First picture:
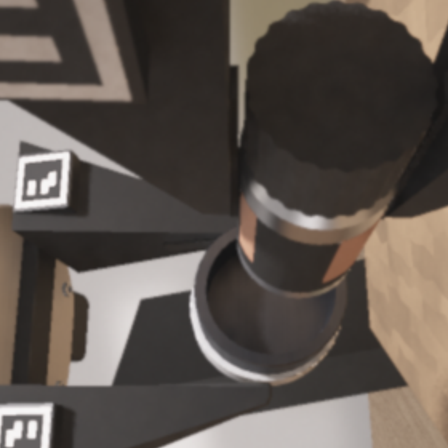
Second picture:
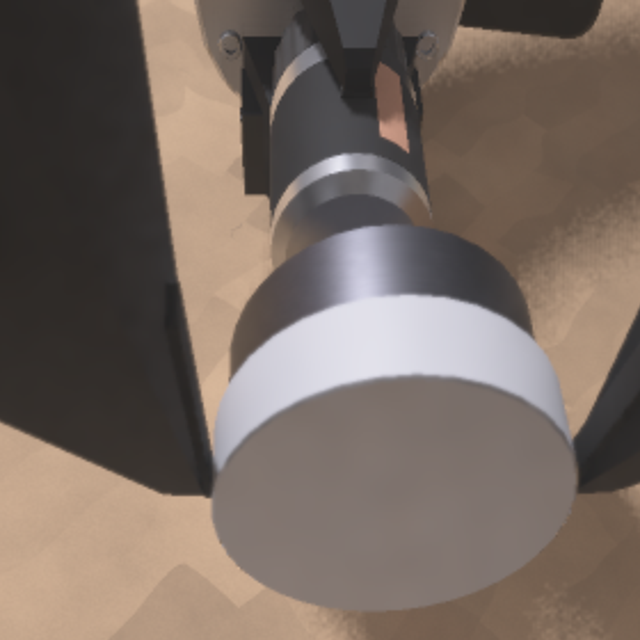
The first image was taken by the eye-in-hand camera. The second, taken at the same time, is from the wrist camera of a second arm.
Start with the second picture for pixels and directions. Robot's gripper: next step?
It's lined up and straight, so push it straight in.
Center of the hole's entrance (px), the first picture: (271, 290)
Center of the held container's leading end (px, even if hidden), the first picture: (295, 244)
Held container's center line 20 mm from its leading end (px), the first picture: (309, 197)
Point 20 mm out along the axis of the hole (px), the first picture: (278, 260)
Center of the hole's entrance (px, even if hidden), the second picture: (378, 366)
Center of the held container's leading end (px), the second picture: (352, 261)
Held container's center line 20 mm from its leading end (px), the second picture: (346, 174)
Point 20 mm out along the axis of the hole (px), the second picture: (369, 261)
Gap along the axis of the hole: 24.3 mm
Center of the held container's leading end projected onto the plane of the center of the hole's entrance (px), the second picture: (361, 385)
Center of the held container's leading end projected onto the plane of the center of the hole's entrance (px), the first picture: (283, 283)
